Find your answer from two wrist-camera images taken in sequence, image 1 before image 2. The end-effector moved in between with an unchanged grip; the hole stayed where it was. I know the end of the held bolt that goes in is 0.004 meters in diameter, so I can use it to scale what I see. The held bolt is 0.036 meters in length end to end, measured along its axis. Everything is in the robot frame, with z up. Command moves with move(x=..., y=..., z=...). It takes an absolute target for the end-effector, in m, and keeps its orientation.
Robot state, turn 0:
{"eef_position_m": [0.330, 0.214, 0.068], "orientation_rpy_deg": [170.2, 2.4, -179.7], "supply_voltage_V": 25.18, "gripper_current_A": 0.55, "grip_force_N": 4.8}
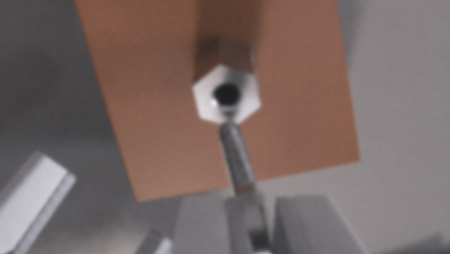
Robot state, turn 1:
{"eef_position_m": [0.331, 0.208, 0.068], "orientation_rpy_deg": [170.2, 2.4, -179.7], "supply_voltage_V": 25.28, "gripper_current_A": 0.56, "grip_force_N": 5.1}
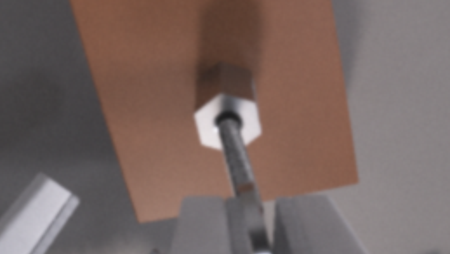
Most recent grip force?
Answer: 5.1 N
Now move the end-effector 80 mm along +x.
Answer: move(x=0.411, y=0.208, z=0.068)
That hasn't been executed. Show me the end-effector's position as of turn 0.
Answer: [0.330, 0.214, 0.068]
